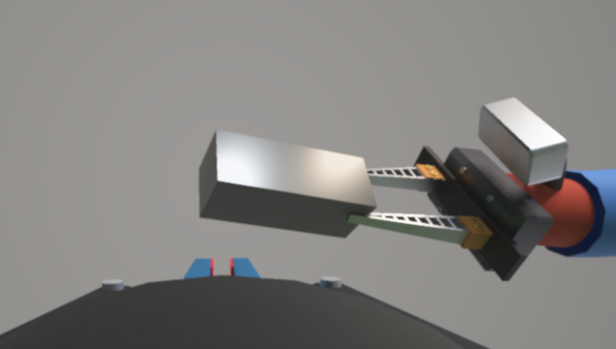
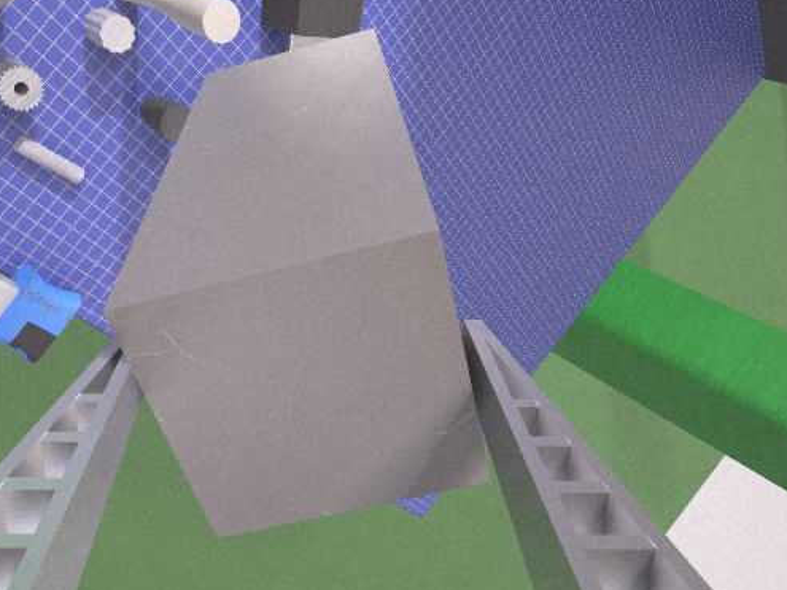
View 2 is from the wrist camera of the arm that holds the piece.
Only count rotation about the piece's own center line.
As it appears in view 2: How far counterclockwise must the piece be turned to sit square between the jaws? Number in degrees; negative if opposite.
-17
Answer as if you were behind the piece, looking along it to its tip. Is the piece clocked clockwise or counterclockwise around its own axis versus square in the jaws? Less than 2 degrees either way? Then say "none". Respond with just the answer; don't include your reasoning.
counterclockwise
